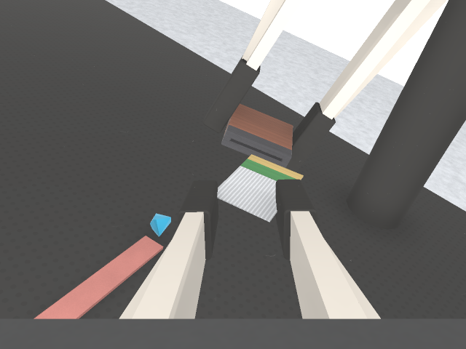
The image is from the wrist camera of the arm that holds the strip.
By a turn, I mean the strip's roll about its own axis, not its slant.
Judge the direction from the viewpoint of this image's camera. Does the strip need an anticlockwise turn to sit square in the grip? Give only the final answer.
Yes

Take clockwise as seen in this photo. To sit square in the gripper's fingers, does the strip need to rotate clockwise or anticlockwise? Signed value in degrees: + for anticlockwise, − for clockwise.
11

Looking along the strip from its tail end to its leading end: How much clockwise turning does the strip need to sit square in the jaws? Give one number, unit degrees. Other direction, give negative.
-11

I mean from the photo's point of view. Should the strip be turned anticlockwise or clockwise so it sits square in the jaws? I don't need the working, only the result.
Anticlockwise
